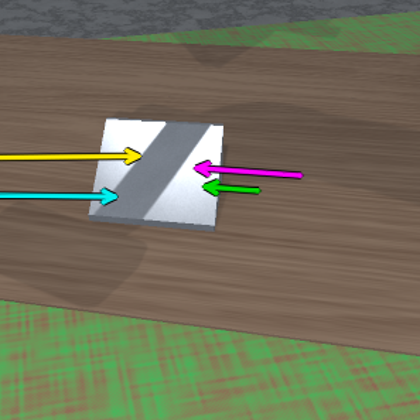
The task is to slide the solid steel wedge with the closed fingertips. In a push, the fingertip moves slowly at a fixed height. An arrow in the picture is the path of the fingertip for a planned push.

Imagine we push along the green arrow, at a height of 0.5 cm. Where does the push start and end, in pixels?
From [257, 190] to [205, 186]

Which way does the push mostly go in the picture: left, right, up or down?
left

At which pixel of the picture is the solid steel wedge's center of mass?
[160, 173]

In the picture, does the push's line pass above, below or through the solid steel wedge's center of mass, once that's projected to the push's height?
Through it

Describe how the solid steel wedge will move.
It slides along with almost no turn.
